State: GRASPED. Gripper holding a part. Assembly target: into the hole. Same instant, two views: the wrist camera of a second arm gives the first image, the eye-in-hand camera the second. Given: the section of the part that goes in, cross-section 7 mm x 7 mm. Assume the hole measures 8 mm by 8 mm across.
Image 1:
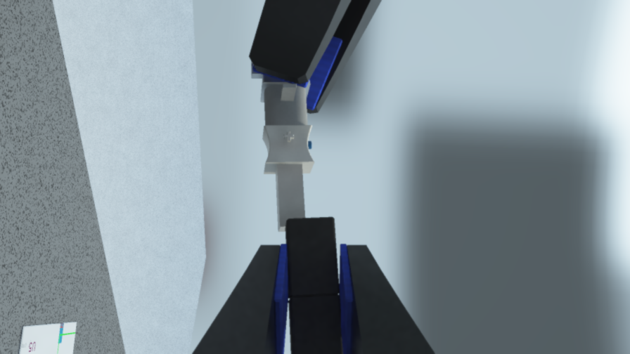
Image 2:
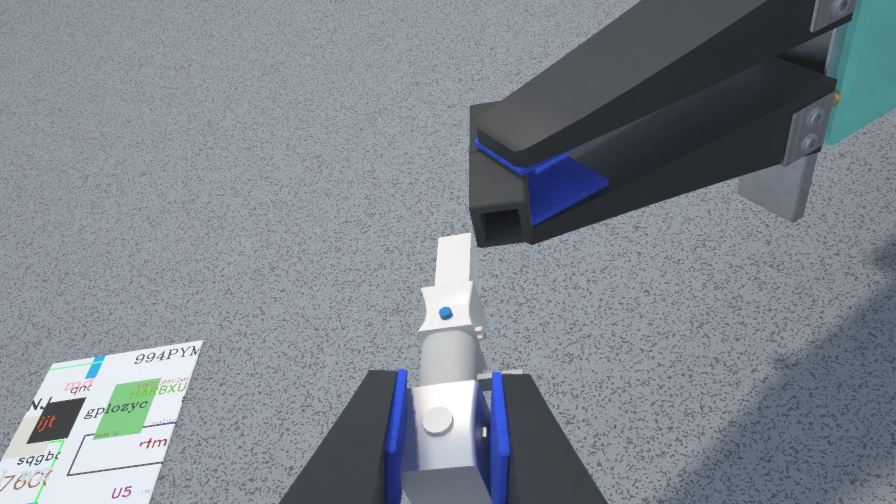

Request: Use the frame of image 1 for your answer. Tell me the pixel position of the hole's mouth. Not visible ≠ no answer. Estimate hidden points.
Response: (308, 222)

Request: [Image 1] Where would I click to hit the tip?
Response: (291, 229)

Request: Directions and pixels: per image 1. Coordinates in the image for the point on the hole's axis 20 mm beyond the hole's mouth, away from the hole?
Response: (304, 148)

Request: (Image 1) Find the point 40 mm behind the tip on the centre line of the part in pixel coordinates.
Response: (284, 96)

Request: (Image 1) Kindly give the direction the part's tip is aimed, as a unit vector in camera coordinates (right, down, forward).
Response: [0.06, 0.95, -0.29]

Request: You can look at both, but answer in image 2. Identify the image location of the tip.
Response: (458, 246)

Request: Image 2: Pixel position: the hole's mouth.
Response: (501, 225)

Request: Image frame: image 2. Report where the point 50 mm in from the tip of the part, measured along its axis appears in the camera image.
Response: (447, 451)

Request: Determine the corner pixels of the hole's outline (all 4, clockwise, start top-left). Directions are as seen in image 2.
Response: (479, 213), (518, 208), (523, 237), (485, 241)

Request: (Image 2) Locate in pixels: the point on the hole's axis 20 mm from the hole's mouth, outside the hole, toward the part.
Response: (504, 295)

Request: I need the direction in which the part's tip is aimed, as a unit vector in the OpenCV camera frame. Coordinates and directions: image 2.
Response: [0.05, -0.70, 0.71]

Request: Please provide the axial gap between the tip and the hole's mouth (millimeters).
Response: 0.2 mm

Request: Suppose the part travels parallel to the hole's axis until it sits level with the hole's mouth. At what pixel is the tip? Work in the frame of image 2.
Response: (458, 245)

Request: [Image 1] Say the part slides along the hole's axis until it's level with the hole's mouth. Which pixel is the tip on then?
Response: (291, 229)

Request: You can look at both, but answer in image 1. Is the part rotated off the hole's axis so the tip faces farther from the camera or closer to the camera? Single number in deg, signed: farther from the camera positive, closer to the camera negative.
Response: -1

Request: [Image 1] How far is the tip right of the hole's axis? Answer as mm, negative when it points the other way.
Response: -4.7

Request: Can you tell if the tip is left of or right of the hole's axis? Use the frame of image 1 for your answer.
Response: Left

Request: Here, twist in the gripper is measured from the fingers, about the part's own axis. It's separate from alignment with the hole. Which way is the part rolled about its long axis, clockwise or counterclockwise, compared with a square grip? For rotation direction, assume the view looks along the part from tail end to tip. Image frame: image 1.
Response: Counterclockwise

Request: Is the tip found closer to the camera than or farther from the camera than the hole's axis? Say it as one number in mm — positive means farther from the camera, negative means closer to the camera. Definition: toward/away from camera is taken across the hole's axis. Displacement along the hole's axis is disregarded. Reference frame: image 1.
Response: +9.6

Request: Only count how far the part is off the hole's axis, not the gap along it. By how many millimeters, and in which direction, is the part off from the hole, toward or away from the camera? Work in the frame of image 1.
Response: 9.6 mm away from the camera

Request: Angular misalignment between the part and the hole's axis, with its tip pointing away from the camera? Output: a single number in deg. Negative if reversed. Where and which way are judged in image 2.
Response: 0

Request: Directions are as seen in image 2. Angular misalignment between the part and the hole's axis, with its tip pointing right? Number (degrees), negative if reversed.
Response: +1

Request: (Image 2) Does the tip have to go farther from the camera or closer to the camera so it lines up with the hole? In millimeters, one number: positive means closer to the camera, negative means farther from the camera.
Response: +5.6

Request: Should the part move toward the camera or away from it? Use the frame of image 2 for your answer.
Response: toward
